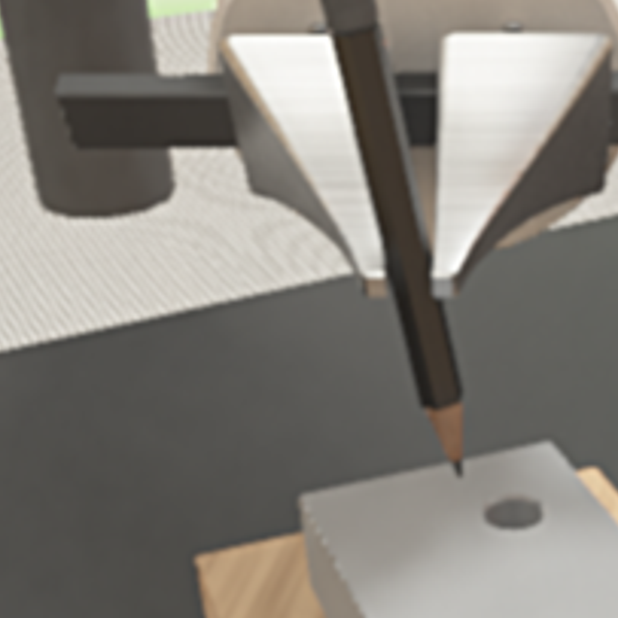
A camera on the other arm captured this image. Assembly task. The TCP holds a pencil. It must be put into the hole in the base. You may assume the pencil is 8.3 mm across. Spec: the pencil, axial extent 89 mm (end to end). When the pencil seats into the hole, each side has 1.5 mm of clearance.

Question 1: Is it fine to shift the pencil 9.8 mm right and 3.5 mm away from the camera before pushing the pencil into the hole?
Not yet. Swing the pencil's tail end 9 deg right, pivoting on its bottom. Then make that move, and guide it straight in.
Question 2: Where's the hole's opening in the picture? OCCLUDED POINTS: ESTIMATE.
(513,512)
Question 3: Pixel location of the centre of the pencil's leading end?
(460,476)
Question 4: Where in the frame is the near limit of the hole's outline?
(514,528)
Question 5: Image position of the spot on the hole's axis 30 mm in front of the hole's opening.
(511,369)
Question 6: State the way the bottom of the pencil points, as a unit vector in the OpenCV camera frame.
[0.17, 0.79, 0.60]
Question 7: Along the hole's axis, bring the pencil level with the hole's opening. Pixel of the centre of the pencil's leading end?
(462,523)
